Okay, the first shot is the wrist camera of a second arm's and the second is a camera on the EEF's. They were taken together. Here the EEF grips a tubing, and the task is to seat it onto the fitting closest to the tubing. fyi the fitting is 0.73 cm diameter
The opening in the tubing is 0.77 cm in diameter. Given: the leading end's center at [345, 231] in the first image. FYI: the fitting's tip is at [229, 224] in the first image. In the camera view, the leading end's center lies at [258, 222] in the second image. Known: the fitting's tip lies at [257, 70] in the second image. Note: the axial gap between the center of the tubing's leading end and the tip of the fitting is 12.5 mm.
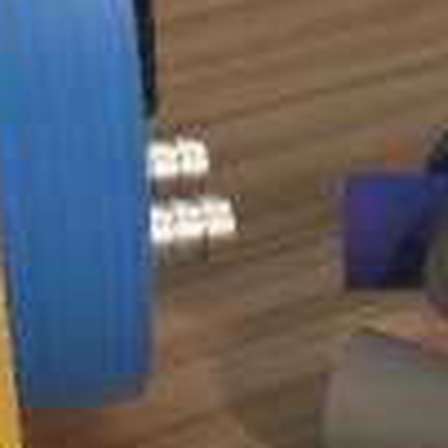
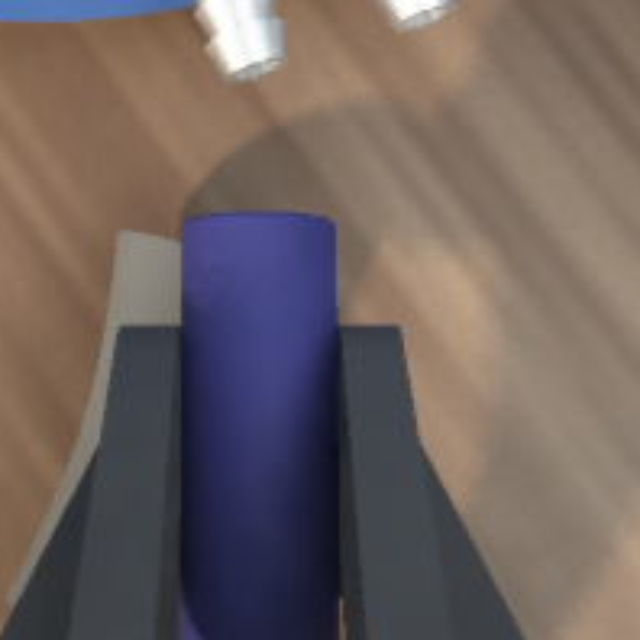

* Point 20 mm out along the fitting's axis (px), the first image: [400, 204]
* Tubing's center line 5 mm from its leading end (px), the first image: [390, 232]
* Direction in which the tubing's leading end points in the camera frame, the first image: [-1.00, -0.03, 0.05]
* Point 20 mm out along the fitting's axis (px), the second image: [329, 293]
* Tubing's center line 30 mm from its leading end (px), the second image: [260, 587]
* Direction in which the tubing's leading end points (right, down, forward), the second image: [0.00, -0.99, 0.12]
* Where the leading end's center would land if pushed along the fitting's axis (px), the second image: [214, 84]
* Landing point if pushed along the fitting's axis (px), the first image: [236, 244]
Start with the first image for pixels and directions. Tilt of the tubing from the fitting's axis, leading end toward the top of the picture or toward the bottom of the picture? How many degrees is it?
Up, 8°
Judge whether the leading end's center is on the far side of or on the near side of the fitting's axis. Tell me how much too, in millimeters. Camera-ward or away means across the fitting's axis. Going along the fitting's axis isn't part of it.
Near side, 3.1 mm
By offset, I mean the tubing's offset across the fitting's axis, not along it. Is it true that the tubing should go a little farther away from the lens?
Yes
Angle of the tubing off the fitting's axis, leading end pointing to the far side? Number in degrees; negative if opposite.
+15
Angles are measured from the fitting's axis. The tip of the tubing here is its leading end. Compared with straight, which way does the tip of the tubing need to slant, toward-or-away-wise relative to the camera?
Toward the camera
